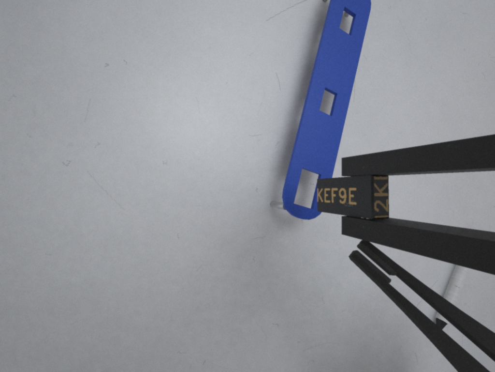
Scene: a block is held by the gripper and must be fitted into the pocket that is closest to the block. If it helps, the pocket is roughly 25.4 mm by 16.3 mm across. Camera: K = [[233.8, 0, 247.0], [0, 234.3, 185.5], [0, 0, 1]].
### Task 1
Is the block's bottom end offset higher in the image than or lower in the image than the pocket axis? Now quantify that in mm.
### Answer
lower, 3.8 mm

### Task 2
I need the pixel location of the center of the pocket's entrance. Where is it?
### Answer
(307, 188)

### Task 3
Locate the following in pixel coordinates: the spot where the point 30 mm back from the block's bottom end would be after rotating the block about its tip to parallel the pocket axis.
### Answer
(365, 197)

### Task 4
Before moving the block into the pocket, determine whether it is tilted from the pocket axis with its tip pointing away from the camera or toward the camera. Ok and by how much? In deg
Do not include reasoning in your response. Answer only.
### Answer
away, 3°

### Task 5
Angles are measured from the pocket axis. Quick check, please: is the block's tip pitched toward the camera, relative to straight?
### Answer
No

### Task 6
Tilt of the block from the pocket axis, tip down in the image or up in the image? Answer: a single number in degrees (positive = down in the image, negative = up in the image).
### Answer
+1

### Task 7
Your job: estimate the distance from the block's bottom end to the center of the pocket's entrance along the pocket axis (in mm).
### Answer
23.5 mm

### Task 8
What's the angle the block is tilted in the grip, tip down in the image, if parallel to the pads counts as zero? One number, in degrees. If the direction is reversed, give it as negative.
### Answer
+1

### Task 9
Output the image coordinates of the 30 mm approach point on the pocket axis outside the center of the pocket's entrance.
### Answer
(339, 189)

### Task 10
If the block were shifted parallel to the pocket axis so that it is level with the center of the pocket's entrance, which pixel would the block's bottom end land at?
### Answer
(301, 193)

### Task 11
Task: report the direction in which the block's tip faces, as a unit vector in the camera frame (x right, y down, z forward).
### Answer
[-0.31, 0.02, 0.95]

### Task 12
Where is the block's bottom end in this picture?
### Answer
(323, 195)

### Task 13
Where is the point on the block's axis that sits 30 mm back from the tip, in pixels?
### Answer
(363, 196)

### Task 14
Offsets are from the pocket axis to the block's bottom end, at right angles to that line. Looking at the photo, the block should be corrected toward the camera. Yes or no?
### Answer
No

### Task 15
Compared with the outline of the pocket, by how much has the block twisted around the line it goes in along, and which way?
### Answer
Anticlockwise, 16°.

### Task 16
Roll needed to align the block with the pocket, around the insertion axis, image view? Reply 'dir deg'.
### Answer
cw 16
